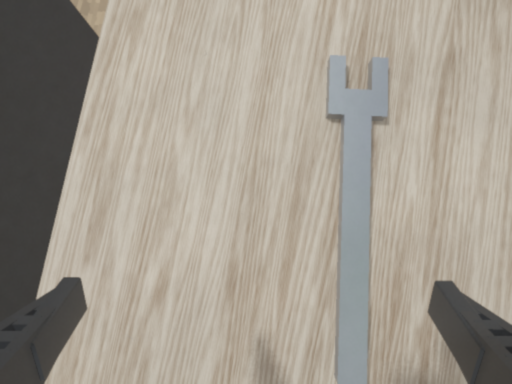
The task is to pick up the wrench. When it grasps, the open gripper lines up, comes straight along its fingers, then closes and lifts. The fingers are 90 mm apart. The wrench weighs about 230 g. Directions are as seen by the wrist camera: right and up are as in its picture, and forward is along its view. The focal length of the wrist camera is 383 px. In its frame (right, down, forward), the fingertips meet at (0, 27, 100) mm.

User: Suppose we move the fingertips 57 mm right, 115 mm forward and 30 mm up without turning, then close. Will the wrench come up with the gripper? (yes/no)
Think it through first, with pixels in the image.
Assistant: Open fingertips: (278, 186) and (439, 187)
Their height above the table: 7 mm
Way in: clear.
The fingers overlap it by 4 mm from their tips.
Width at the pads: 15 mm
Once gripped, the pads press on it head-on.
Weight: about 230 g
Center of mass: (354, 199)
The pads can hold that.
Answer: yes
